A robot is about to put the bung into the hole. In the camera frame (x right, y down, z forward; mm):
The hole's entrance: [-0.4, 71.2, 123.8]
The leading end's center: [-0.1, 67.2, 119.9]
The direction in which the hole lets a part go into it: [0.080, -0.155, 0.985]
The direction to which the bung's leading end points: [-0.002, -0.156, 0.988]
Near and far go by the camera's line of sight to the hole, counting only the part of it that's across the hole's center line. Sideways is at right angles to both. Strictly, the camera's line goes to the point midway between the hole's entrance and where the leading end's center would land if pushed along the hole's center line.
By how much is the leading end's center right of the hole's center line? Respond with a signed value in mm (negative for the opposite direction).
0.1

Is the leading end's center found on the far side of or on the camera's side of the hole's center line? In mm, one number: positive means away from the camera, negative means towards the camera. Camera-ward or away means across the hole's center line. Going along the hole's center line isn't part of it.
-4.6

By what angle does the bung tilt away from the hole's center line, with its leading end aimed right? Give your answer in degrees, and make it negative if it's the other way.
-5
